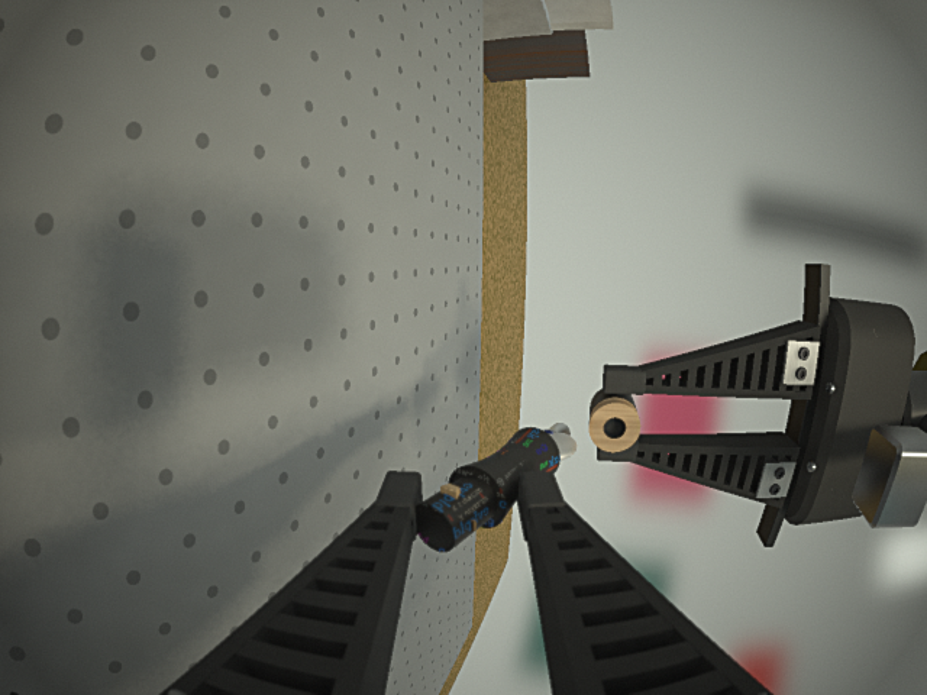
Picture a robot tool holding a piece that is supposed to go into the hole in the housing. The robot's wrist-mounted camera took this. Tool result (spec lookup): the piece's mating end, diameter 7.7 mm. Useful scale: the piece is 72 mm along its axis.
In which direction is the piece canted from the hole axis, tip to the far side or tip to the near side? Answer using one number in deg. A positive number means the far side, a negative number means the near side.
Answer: +1
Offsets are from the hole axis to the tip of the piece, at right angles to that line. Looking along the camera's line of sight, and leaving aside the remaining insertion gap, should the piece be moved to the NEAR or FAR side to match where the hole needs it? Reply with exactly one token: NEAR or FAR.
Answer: NEAR
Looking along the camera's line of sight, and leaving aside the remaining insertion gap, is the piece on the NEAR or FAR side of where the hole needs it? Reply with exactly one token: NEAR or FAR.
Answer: FAR
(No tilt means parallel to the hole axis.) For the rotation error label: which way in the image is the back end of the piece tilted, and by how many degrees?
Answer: Left, 19°
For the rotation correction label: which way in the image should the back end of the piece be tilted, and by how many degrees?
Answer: Right, 19°
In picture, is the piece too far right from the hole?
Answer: No
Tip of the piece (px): (561, 431)
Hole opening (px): (614, 428)
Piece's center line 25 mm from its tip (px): (529, 457)
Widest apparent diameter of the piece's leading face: 20 px
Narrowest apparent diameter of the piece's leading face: 18 px
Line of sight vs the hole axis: 22°
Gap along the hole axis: 1.3 mm
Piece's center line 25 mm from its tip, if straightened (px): (554, 462)
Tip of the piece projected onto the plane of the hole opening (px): (561, 430)
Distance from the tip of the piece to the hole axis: 20.0 mm
